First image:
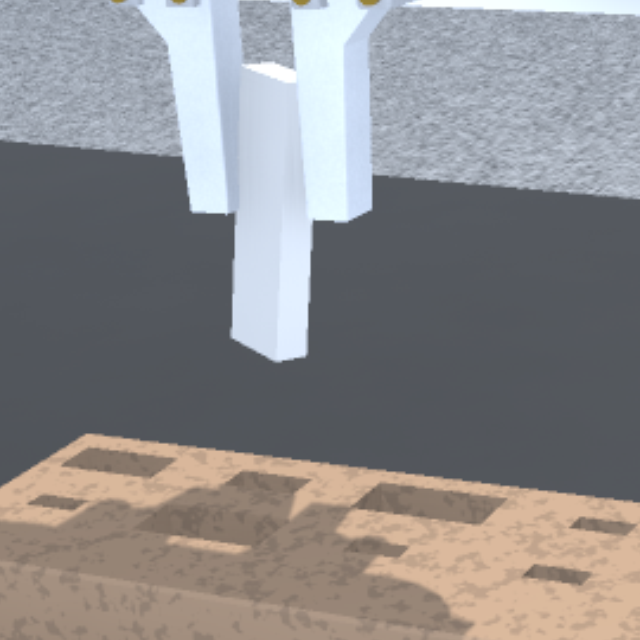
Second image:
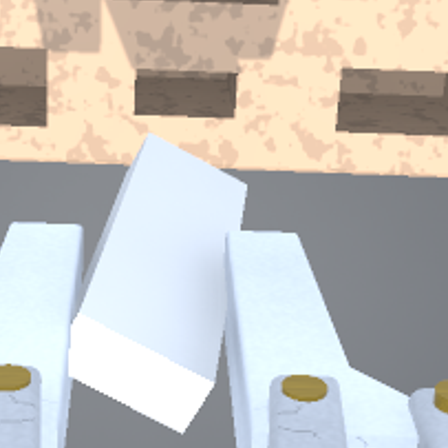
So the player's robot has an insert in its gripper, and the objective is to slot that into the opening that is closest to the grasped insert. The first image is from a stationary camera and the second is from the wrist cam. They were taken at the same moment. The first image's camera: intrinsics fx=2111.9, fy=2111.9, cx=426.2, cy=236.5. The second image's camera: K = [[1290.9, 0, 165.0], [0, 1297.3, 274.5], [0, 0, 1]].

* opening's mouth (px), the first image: [267, 481]
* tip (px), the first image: [268, 346]
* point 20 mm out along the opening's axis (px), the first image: [258, 394]
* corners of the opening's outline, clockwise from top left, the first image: [222, 484], [242, 470], [312, 479], [293, 494]
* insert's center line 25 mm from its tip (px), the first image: [273, 233]
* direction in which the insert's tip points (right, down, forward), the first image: [-0.06, 0.96, 0.29]
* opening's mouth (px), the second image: [185, 93]
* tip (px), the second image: [186, 178]
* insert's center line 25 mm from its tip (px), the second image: [167, 246]
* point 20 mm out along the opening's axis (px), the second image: [188, 127]
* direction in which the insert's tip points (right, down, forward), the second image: [0.12, -0.43, 0.89]
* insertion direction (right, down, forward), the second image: [-0.01, -0.39, 0.92]
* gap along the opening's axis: 29 mm
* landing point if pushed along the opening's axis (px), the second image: [182, 125]
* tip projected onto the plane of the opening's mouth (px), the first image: [281, 472]

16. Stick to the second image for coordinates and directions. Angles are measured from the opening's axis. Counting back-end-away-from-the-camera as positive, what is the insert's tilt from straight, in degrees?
2 degrees

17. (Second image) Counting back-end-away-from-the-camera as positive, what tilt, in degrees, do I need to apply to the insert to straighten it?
-2 degrees

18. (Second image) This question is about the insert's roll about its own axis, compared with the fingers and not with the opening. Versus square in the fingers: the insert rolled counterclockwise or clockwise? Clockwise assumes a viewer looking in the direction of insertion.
clockwise

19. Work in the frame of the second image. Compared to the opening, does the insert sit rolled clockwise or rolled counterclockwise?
clockwise

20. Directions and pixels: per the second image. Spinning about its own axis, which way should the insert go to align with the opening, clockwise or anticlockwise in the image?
It should go anticlockwise.

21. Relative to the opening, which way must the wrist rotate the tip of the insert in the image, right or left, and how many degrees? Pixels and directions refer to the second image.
Left, 8 degrees

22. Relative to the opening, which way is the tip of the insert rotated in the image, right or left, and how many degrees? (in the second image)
Right, 8 degrees

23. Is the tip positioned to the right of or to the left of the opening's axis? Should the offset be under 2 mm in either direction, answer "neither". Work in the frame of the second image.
neither

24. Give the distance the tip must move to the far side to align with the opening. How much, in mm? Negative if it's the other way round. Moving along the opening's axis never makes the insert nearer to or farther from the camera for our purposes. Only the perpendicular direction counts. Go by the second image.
-5

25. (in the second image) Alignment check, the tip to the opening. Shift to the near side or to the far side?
near side
